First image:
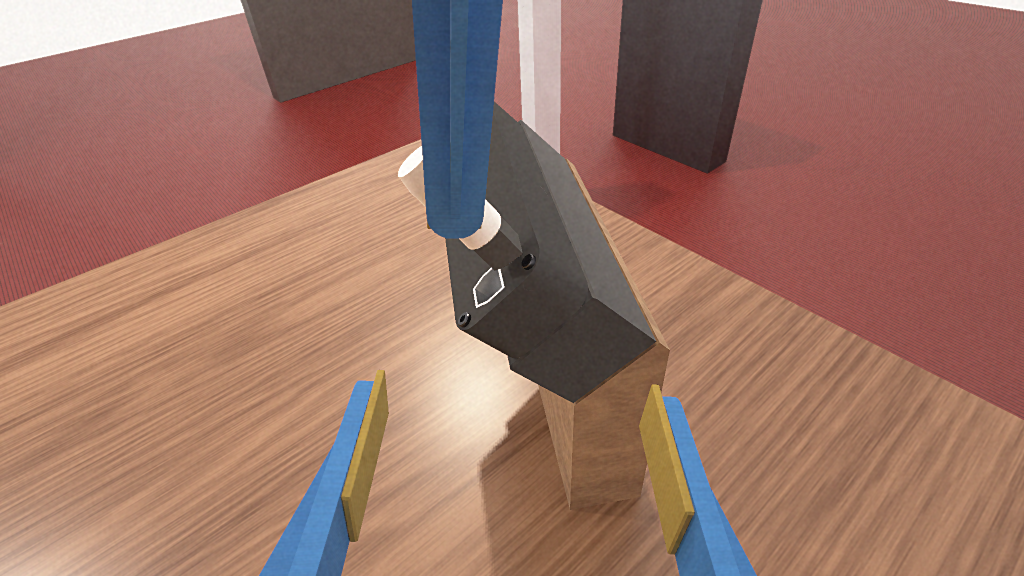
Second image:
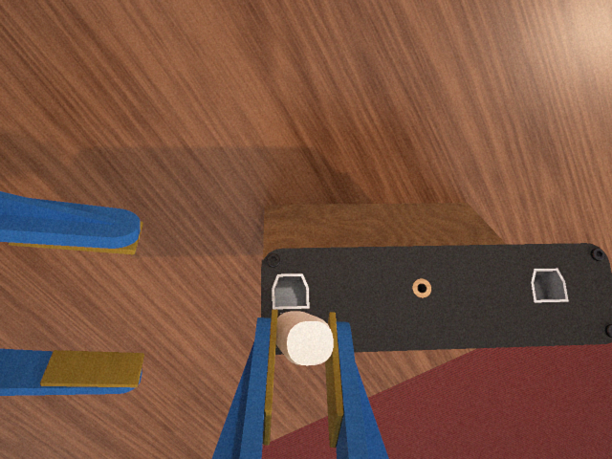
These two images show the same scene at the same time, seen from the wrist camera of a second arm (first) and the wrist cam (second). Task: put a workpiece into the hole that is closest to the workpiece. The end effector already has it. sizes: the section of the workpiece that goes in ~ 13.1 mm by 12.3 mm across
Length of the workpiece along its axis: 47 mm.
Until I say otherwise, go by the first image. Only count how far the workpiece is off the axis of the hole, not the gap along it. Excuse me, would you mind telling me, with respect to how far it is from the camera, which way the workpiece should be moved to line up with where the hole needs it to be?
Farther from the camera
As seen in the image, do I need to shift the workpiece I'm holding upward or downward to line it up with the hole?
downward
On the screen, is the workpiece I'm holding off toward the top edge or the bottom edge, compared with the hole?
top
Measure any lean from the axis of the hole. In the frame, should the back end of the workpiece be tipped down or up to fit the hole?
down
